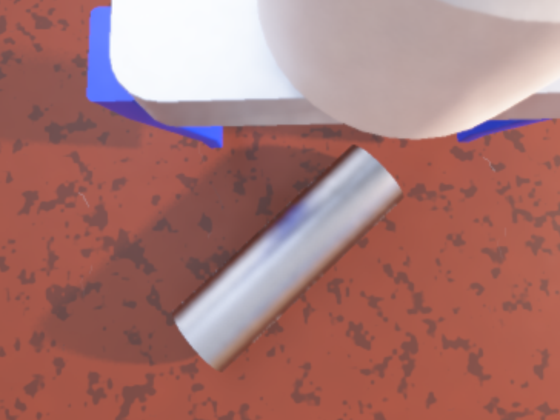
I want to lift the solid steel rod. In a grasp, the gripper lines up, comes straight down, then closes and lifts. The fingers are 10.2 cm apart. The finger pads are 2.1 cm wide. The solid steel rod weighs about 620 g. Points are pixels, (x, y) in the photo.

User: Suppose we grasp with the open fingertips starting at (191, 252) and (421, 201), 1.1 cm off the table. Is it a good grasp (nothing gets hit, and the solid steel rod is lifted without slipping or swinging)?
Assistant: No.
